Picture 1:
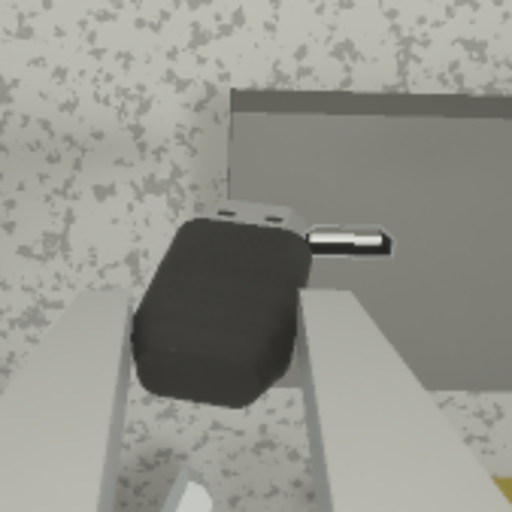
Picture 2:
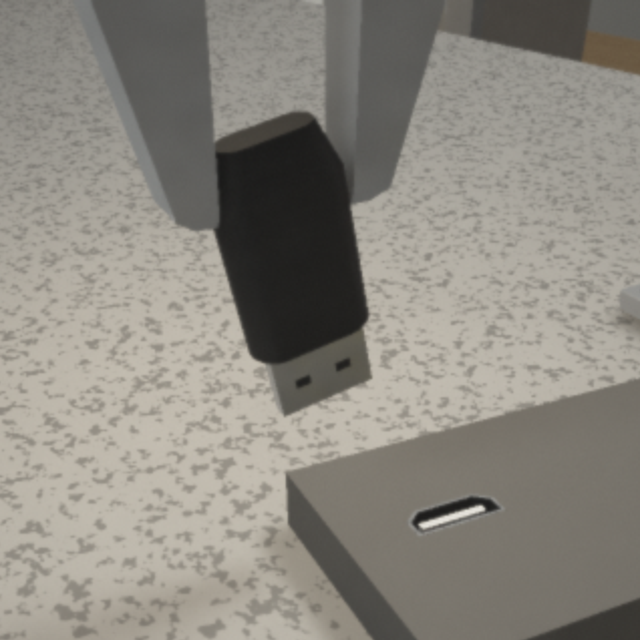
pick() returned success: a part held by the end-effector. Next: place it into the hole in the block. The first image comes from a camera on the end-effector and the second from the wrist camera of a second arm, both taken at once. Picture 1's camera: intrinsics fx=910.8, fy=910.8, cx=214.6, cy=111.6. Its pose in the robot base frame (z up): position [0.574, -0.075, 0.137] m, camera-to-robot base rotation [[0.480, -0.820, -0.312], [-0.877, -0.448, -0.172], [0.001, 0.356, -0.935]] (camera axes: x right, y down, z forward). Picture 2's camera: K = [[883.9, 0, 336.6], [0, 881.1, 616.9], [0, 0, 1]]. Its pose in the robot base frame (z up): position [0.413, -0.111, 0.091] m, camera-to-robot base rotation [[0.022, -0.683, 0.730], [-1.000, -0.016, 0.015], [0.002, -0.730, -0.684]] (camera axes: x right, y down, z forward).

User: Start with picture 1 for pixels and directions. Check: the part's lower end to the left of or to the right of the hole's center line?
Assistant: left
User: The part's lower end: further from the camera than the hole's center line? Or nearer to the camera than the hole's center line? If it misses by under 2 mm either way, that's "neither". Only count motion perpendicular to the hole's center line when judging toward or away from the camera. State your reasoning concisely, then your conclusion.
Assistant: Picture 1: leading end at (254, 217), hole at (346, 241)
Picture 2: leading end at (322, 391), hole at (453, 512)
Let g be the gap along the axis, d the offset away from picture 1's camera, and s the offset to the right in picture 1
s ≈ -12.3 mm
In picture 1 it looks -6.2 mm out along the axis: 0.5 g + 0.86 d + 0.07 s = -6.2
In picture 2 it looks 15.3 mm out along the axis: 0.81 g - 0.39 d + 0.44 s = 15.3
Solving: g = 17.6 mm, d = -16.5 mm
Answer: nearer
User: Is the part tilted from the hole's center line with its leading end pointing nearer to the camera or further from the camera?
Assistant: further
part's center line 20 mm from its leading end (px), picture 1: (226, 296)
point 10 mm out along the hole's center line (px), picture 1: (355, 274)
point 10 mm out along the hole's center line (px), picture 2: (459, 456)
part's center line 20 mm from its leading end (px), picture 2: (292, 259)
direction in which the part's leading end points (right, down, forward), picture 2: [0.18, 0.66, 0.73]
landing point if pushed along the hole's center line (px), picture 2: (323, 493)
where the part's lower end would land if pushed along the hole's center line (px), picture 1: (249, 162)
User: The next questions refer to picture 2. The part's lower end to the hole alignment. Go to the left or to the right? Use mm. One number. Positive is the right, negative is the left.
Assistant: 20.2
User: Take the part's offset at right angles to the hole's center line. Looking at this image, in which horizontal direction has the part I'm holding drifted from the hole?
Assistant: To the left.
